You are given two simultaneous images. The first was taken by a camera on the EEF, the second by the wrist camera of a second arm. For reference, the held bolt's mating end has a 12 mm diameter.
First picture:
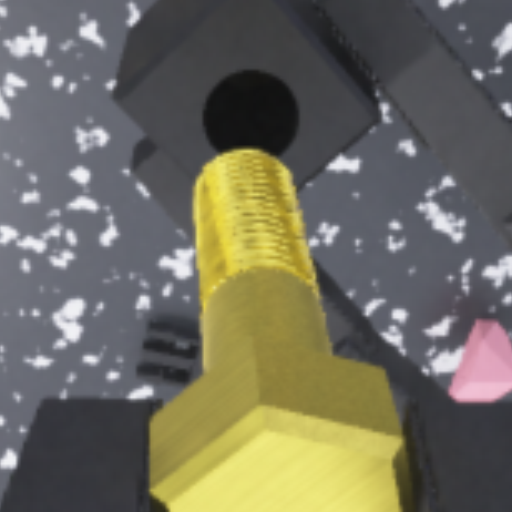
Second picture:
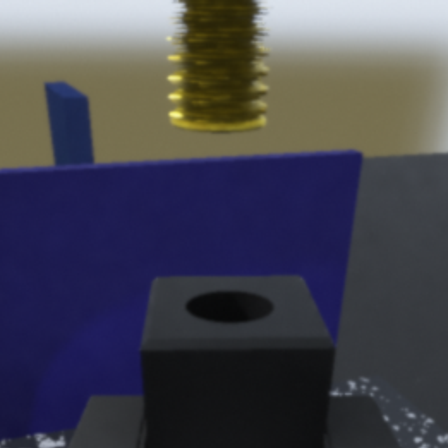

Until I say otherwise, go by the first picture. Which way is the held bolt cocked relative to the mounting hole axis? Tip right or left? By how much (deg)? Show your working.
Tip at (245, 196)
50 mm back along its center line: (279, 448)
If it were straight, that would be at (254, 431)
The difference has a component of 24.8 px right
At about 12.41 px/mm, that's 24.8 / 12.41 = 2.0 mm
Its tail end leans asin(2.0 / 50) = 2° that way, so its tip points left
So: left, 2°
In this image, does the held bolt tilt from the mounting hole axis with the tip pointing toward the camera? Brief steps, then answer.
If it were straight, the held bolt would be seen about 22° from end-on
It's seen about 24° from end-on
Its tail end leans 24 - 22 = 2° away from the camera, so its tip points toward the camera
So: yes
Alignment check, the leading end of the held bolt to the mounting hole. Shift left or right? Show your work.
Tip at (245, 196), mounting hole at (251, 119)
Gap along the axis ≈ 23.3 mm
Pushed straight in, it lands at (242, 129)
Its miss has a component of 8.9 px left
Scale that way ≈ 7.6 px/mm
Offset = 8.9 / 7.6 = 1.2 mm
So: right
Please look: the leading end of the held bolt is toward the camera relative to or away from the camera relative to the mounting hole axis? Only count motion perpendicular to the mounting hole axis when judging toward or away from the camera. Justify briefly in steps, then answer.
The first picture: tip at (245, 196), mounting hole at (251, 119)
The second picture: tip at (218, 124), mounting hole at (229, 306)
Let g be the gap along the axis, d the offset away from the first picture's camera, and s the offset to the right in the first picture
s ≈ -1.2 mm
In the first picture it looks 8.4 mm out along the axis: 0.31 g + 0.95 d + 0.01 s = 8.4
In the second picture it looks 21.6 mm out along the axis: 0.93 g - 0.29 d - 0.21 s = 21.6
Solving: g = 23.3 mm, d = 1.2 mm
So: away
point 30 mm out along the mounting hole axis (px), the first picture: (256, 207)
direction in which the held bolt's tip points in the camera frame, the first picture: [-0.07, -0.60, 0.80]
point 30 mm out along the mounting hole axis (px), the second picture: (233, 59)
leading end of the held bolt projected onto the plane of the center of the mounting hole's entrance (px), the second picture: (217, 306)
